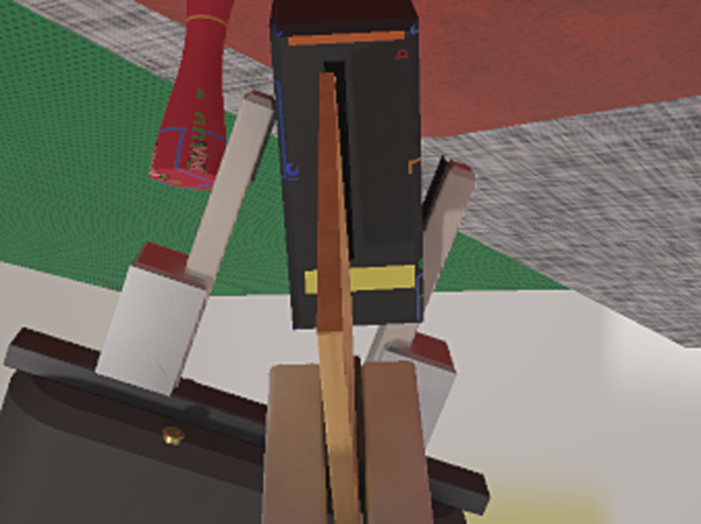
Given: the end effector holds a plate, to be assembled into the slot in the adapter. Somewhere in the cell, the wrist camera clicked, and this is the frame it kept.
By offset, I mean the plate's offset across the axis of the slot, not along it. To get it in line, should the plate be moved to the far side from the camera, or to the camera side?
To the far side from the camera, 1.3 mm.

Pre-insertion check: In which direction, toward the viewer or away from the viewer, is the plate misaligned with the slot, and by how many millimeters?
Toward the viewer, 1.3 mm

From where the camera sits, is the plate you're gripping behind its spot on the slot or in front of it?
In front

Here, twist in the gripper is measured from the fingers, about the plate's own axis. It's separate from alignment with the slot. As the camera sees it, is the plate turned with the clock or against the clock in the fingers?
against

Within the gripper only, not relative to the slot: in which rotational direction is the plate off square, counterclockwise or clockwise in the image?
Counterclockwise

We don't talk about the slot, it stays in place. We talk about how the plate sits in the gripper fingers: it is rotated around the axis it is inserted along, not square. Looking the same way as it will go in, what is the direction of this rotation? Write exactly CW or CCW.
CCW

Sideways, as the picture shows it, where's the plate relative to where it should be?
Too far left
